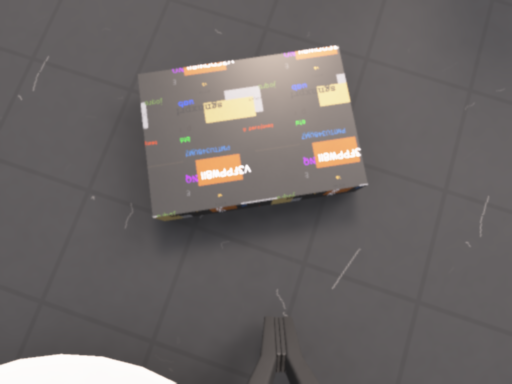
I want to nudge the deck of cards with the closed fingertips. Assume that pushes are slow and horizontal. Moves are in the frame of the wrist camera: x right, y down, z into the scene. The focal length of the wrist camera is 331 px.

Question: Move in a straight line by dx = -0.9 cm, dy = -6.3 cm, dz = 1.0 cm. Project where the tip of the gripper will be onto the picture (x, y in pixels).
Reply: (257, 178)

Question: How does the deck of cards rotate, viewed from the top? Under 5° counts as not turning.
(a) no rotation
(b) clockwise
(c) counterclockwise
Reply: a

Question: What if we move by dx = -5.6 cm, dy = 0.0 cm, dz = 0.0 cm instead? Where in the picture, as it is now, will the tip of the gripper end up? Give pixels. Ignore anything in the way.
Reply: (147, 325)

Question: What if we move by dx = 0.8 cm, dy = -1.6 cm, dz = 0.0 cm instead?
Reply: (296, 287)

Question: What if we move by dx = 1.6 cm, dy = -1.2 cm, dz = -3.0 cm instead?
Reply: (332, 324)

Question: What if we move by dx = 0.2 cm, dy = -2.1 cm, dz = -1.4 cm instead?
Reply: (284, 285)
